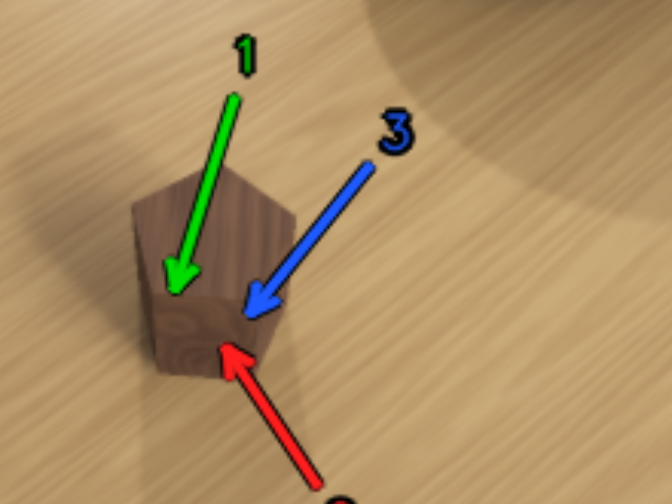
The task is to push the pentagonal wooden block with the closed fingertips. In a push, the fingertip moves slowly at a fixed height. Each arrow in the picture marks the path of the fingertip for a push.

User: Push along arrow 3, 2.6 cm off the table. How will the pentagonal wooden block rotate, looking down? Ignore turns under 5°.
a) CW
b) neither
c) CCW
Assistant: a
